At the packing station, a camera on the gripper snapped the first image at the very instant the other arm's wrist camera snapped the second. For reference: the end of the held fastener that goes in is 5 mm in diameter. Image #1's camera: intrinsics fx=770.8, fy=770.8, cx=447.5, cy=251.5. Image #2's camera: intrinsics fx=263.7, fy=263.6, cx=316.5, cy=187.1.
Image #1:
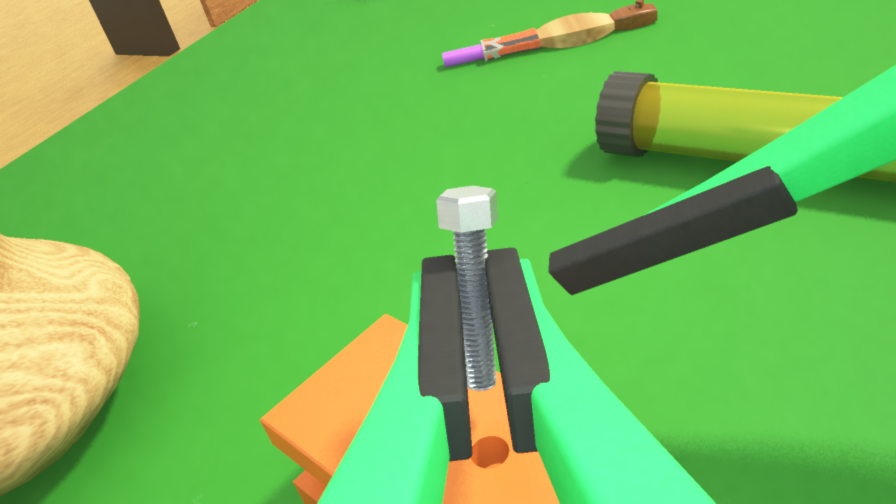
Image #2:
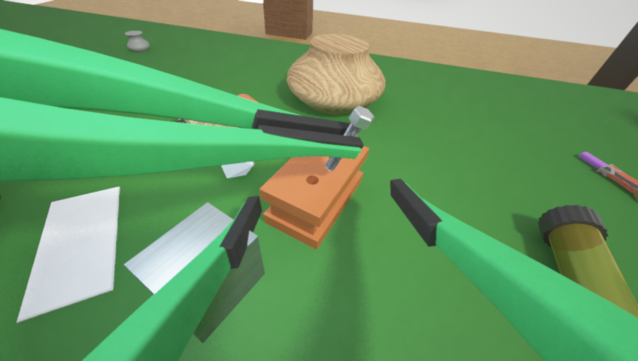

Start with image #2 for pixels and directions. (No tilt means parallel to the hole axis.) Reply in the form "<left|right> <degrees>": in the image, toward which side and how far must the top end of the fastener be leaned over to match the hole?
left 21

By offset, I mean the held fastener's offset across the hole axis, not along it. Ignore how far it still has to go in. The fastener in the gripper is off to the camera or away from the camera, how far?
Away from the camera, 2.2 mm.

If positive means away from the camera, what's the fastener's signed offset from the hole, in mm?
+2.2 mm

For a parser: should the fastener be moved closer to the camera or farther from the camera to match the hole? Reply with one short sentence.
It should be moved closer to the camera.

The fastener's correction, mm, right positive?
-7.4 mm

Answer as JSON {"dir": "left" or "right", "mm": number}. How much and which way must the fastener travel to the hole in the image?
{"dir": "left", "mm": 7.4}
